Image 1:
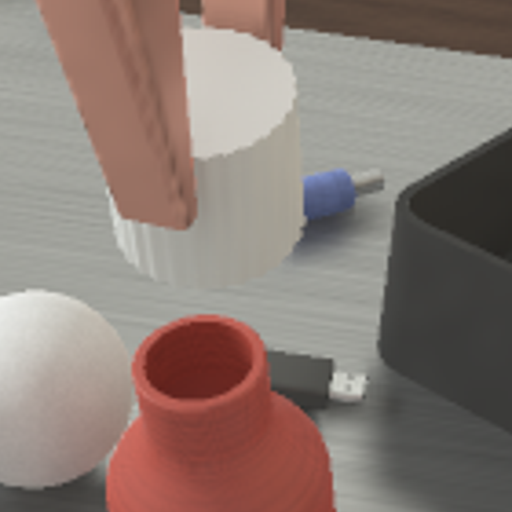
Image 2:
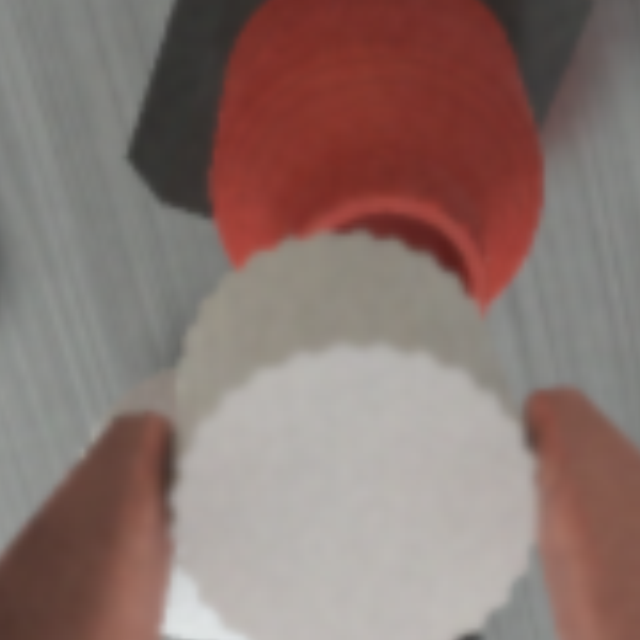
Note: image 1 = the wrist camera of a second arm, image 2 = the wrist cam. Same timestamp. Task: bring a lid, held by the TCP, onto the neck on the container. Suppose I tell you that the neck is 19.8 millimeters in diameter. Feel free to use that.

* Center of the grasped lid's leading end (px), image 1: [210, 220]
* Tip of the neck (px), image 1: [198, 360]
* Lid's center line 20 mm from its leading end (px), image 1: [197, 110]
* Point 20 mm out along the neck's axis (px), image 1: [181, 258]
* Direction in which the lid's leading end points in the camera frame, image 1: [0.01, 0.69, 0.72]
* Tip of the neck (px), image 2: [385, 293]
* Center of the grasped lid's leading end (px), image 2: [337, 382]
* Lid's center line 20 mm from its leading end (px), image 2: [353, 493]
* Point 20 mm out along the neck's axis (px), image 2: [392, 390]
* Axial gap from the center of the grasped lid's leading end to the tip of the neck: 23.7 mm
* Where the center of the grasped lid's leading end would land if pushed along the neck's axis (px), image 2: [335, 266]
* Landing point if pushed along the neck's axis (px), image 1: [228, 342]

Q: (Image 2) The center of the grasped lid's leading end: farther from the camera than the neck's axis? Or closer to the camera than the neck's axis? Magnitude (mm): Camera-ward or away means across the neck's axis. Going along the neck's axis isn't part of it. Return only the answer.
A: Closer, 2.9 mm

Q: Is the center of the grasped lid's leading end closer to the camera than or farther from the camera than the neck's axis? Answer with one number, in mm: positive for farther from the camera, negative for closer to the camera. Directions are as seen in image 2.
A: -2.9

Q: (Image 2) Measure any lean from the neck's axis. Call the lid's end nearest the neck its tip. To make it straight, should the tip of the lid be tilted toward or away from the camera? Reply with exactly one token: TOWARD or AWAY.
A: TOWARD

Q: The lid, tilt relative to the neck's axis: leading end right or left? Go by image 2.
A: Left

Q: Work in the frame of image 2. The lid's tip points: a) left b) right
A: a

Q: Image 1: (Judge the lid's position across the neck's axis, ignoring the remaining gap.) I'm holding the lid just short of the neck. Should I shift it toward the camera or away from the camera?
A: I should shift it toward the camera.

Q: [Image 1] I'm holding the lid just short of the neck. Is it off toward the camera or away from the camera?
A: It's off away from the camera.
